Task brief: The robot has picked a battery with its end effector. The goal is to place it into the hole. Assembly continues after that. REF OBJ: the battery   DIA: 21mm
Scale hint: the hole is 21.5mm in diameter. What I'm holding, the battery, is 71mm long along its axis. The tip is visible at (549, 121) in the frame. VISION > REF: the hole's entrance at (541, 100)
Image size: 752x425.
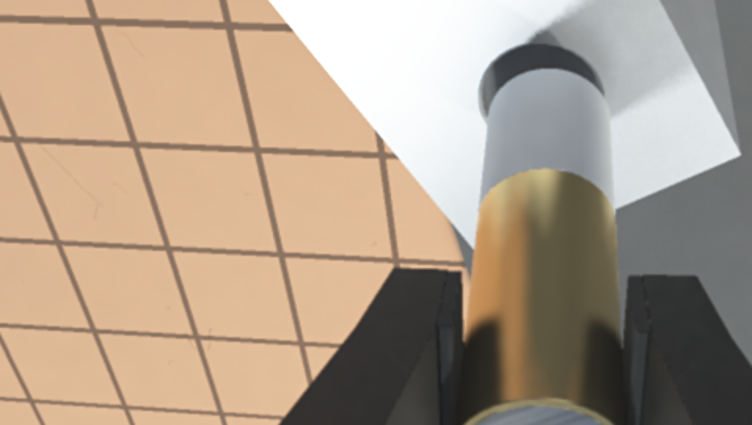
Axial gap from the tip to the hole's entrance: 9 mm
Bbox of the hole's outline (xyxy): [481, 46, 600, 150]
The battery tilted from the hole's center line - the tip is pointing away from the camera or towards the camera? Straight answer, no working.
Towards
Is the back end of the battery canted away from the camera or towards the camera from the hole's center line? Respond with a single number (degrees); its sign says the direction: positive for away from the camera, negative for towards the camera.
2
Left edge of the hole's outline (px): (481, 94)
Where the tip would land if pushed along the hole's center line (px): (551, 94)
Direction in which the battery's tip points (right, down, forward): [0.02, -0.72, 0.69]
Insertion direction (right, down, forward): [0.05, -0.70, 0.71]
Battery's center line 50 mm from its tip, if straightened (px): (531, 324)
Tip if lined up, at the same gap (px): (538, 127)
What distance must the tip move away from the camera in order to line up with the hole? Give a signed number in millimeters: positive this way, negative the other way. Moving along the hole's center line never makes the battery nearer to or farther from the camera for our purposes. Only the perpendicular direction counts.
1
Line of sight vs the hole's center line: 31°
